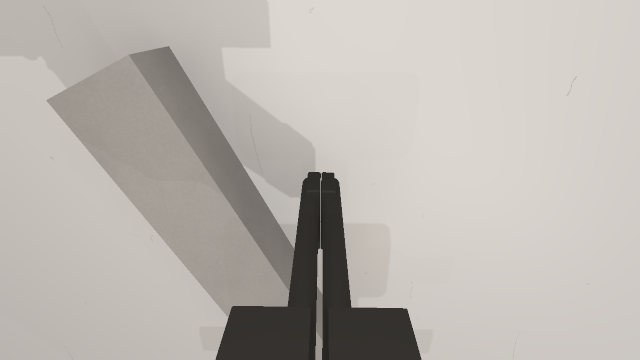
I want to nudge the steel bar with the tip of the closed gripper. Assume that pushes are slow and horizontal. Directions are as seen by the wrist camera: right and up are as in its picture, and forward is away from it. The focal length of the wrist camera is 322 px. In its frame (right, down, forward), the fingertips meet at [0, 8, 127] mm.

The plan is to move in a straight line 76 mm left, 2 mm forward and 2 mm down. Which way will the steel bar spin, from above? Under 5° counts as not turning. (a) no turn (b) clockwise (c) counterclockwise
c

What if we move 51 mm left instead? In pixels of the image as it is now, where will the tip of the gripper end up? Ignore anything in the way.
[191, 200]

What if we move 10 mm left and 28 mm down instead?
[295, 271]

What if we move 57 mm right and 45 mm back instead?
[546, 211]

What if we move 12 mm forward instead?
[320, 198]
